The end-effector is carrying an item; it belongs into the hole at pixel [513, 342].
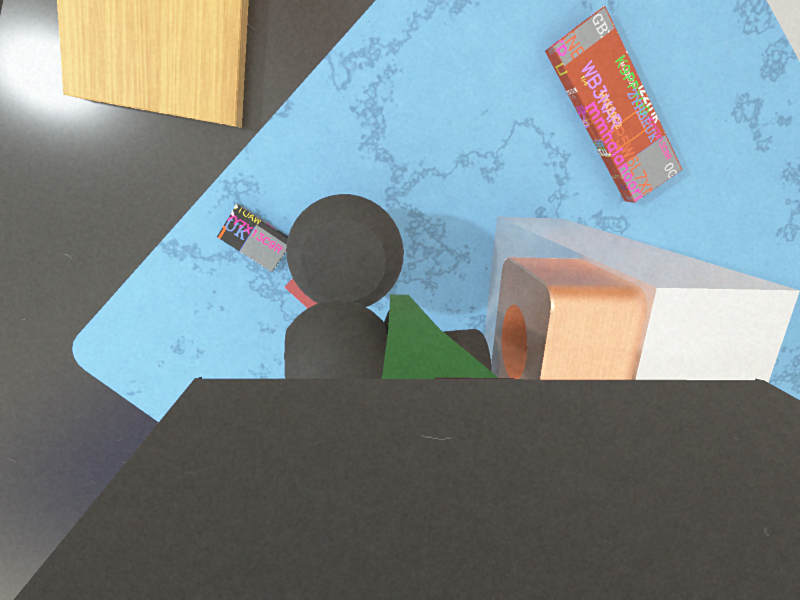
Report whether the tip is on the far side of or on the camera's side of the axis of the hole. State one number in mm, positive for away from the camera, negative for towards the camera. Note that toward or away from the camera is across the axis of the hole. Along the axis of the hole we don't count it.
25.3
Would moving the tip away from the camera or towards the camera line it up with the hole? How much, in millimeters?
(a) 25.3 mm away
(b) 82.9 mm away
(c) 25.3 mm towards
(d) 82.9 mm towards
c
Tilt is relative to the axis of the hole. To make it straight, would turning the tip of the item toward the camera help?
Yes
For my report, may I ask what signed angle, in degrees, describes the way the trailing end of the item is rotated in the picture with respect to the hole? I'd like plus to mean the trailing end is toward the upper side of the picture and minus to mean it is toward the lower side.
-6°
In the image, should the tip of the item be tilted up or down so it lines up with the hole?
down
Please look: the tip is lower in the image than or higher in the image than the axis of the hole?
Lower
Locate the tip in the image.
[480, 359]
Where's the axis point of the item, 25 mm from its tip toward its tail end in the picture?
[421, 365]
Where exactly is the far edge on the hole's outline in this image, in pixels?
[501, 342]
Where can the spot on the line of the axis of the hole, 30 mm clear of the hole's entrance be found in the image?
[429, 341]
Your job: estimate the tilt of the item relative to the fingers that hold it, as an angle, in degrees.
84°
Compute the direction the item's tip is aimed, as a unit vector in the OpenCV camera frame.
[0.98, -0.07, 0.16]
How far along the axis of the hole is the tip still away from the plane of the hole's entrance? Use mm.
5.4 mm
